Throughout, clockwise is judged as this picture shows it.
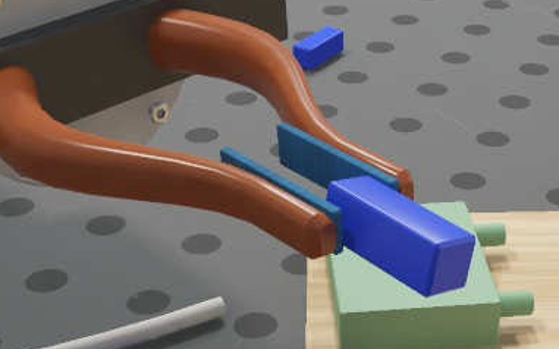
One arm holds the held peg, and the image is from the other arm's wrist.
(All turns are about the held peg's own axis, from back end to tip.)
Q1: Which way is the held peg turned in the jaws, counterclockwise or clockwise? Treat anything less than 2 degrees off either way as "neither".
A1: Clockwise
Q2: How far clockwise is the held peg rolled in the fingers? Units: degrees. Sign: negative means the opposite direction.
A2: 15
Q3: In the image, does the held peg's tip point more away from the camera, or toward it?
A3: Toward
